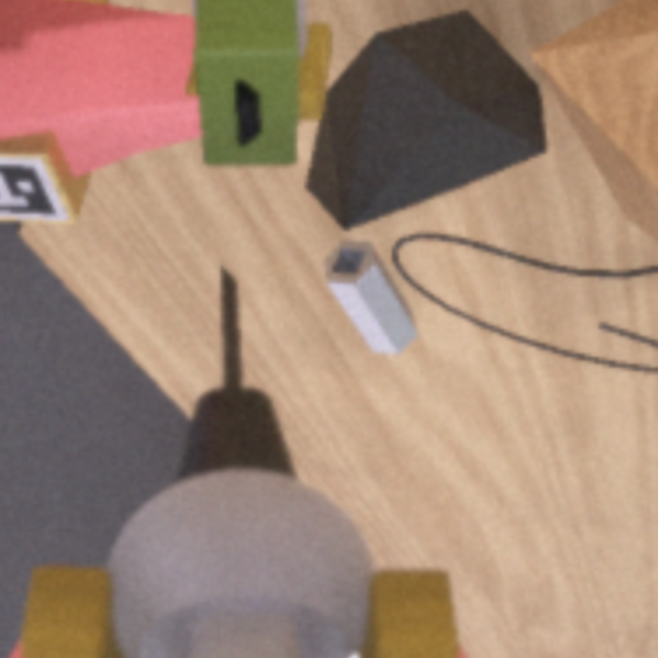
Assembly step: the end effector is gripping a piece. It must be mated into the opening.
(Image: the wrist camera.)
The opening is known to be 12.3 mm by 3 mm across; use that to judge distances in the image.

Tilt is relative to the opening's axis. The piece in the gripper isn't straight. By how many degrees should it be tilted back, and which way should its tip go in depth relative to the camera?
22.6°, tip toward the camera
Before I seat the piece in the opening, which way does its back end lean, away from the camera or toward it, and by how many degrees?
Toward the camera, by 22.6 degrees.
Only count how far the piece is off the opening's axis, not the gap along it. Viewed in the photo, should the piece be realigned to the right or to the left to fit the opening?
Right
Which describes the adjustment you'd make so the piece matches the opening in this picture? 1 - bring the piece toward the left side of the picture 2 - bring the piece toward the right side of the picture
2
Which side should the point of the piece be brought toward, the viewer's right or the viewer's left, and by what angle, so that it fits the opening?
The viewer's right, 2.2°
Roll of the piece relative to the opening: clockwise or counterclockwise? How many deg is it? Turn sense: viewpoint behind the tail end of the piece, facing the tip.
Clockwise, 1.9 degrees
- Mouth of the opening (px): [248, 114]
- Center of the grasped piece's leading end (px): [229, 306]
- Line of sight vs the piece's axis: 38.0 degrees
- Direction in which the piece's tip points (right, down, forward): [-0.03, -0.62, 0.79]
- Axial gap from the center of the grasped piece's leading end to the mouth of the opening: 26.9 mm
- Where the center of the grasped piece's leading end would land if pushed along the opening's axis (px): [232, 102]
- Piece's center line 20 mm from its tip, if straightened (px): [226, 495]
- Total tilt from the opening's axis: 22.7 degrees
